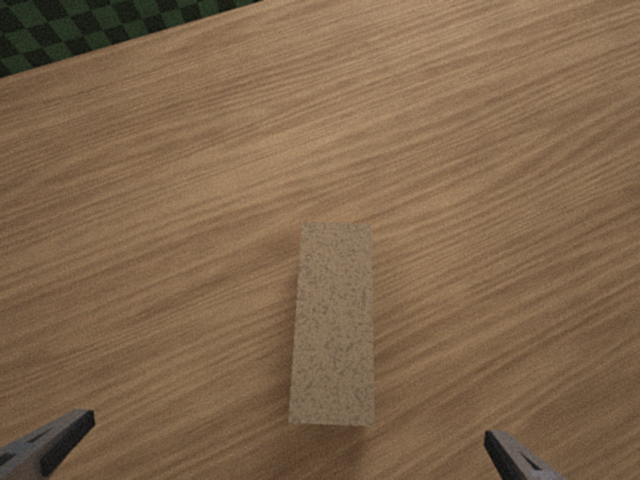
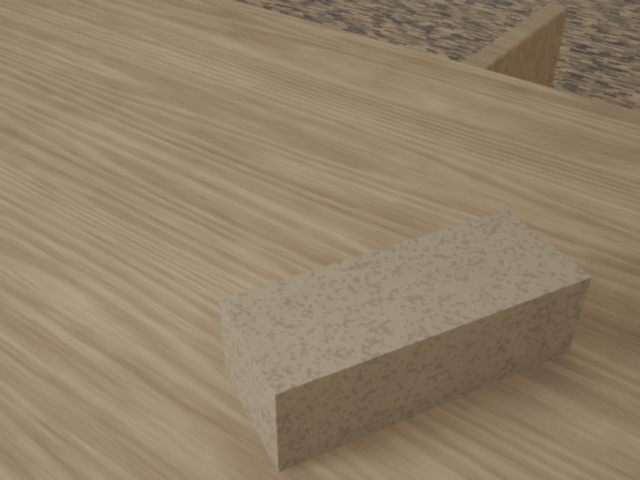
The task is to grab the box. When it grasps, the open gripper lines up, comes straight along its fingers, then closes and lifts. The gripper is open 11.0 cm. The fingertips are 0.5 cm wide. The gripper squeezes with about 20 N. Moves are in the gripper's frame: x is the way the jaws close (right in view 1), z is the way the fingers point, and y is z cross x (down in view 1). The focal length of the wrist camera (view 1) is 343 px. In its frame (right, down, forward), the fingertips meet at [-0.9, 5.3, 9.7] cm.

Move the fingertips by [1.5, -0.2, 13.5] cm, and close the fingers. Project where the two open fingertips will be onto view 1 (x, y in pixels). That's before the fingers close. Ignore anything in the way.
[252, 272] and [418, 279]

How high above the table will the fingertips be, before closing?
0.9 cm

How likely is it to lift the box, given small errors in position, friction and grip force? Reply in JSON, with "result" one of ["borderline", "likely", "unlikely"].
{"result": "likely"}
